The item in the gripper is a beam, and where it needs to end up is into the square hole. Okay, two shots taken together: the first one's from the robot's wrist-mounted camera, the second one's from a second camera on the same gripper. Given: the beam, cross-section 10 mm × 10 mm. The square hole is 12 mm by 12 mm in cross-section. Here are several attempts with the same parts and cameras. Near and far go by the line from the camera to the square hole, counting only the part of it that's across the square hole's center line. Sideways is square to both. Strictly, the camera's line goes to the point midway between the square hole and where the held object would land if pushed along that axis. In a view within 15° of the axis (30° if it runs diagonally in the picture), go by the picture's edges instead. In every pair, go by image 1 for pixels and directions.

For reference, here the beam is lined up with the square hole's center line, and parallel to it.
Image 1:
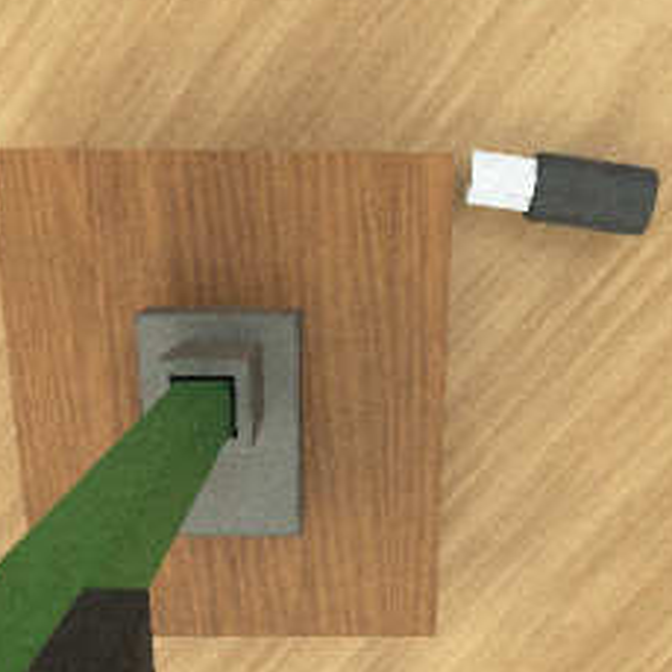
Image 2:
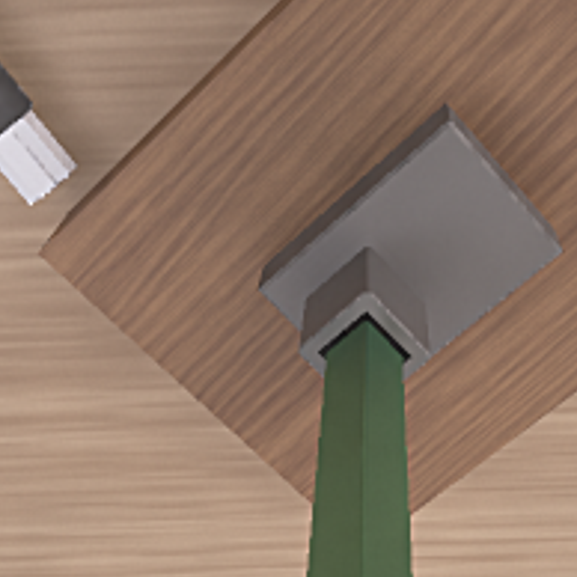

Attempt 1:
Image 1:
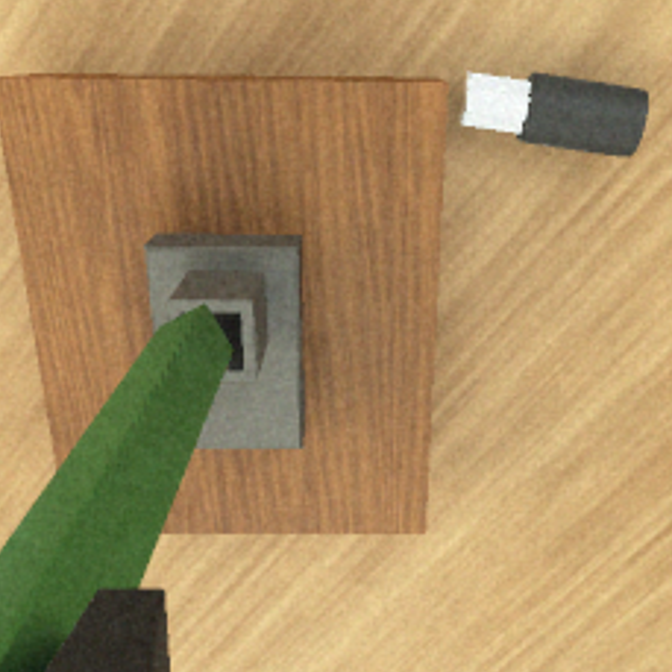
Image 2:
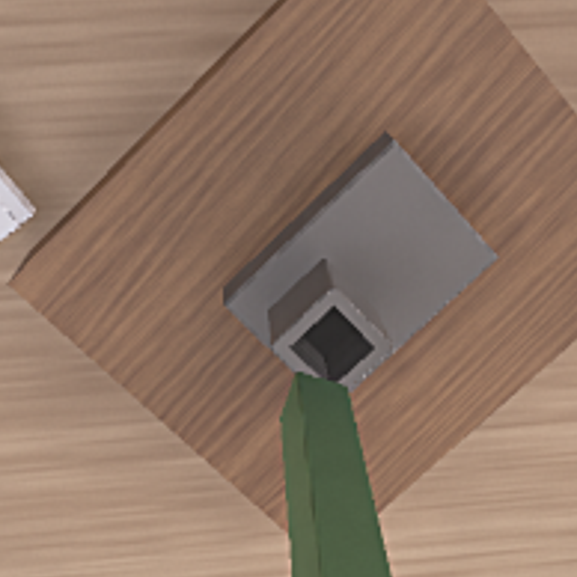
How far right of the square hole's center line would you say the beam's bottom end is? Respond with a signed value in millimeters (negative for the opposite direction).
-2.9
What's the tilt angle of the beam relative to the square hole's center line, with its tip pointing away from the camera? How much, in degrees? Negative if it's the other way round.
+1
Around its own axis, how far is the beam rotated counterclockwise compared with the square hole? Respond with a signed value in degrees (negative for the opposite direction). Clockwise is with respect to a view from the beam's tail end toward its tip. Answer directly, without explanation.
+28
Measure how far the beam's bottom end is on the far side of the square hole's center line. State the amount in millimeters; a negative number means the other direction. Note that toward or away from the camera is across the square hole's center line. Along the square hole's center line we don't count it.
-6.0
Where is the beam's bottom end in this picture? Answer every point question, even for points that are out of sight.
(196, 339)
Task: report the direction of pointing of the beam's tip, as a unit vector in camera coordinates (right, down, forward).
[-0.02, -0.43, 0.90]

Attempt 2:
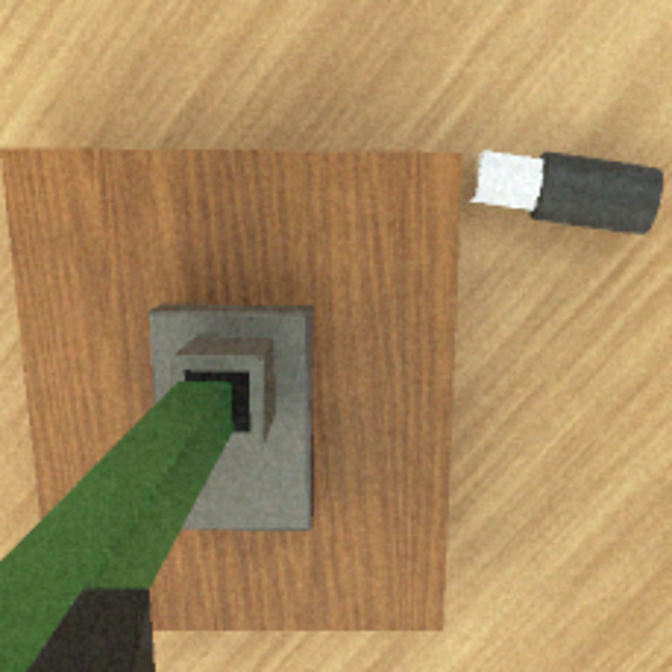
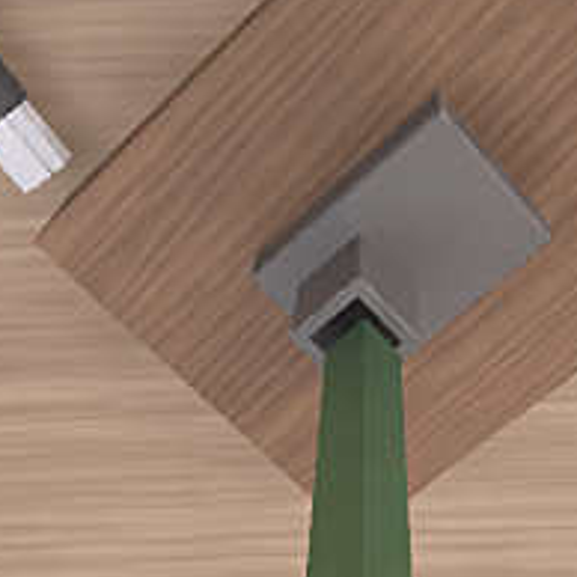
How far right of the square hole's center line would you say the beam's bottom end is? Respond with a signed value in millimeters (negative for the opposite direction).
-1.8
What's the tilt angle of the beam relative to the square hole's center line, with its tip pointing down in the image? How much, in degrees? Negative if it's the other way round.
0
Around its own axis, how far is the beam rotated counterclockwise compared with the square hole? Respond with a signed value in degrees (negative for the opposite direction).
0
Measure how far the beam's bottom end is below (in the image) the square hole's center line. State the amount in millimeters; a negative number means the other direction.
+0.2
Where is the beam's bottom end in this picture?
(204, 408)
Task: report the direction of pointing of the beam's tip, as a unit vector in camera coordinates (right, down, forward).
[-0.01, -0.29, 0.96]

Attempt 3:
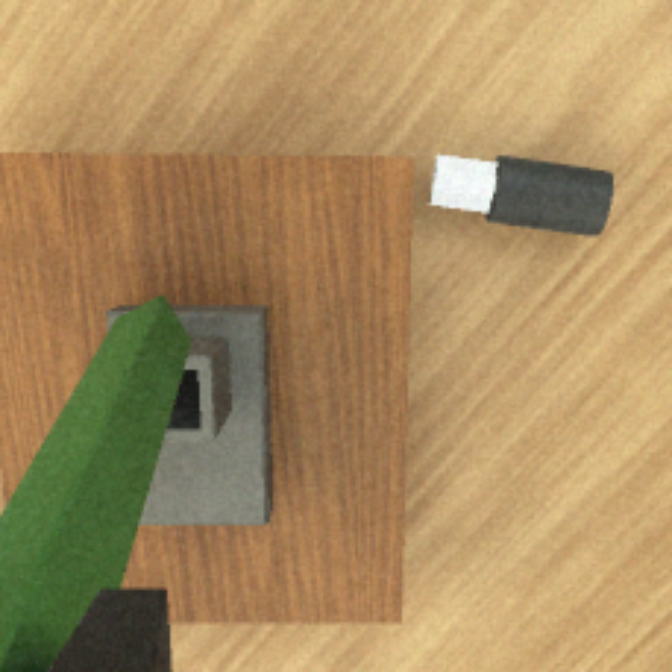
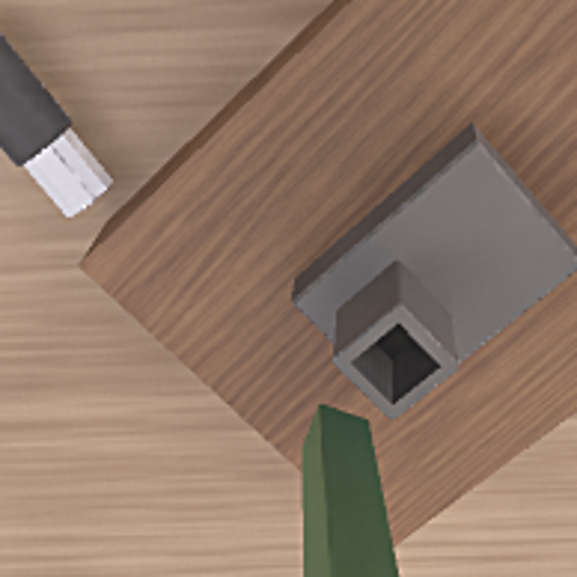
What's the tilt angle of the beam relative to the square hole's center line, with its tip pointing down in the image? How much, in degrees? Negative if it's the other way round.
-9
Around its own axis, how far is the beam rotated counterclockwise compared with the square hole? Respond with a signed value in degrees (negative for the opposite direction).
+27
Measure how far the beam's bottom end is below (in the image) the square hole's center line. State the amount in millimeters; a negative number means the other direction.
-14.6
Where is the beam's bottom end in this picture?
(153, 331)
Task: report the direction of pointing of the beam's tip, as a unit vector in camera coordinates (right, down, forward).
[-0.09, -0.44, 0.89]
